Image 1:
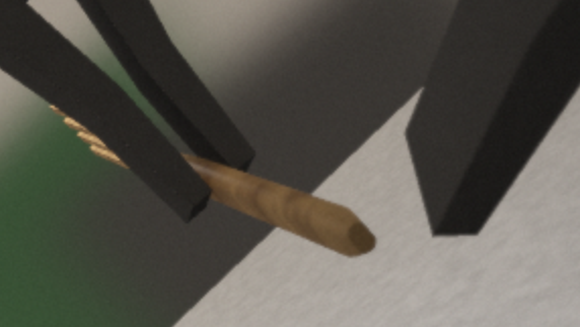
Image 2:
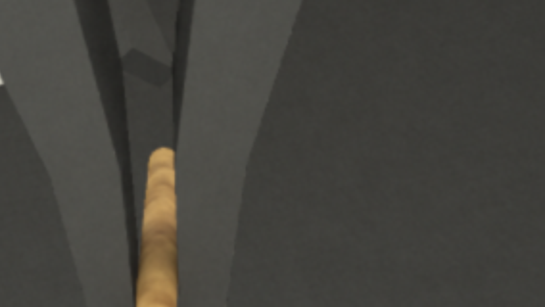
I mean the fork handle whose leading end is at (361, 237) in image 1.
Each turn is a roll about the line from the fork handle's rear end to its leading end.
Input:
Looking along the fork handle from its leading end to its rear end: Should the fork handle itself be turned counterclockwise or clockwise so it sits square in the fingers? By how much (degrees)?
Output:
Clockwise, 7°
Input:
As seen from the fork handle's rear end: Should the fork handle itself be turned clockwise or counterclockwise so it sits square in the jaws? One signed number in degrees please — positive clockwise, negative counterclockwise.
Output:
-7
